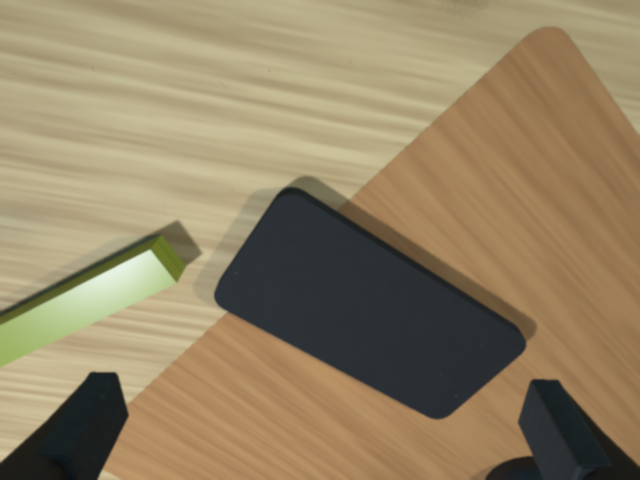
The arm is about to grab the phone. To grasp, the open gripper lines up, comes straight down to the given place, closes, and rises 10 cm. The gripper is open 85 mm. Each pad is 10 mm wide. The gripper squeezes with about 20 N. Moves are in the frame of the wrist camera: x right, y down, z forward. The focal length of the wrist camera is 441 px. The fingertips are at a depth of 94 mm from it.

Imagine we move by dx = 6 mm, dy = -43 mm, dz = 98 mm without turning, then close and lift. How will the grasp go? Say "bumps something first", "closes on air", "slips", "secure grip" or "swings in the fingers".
closes on air
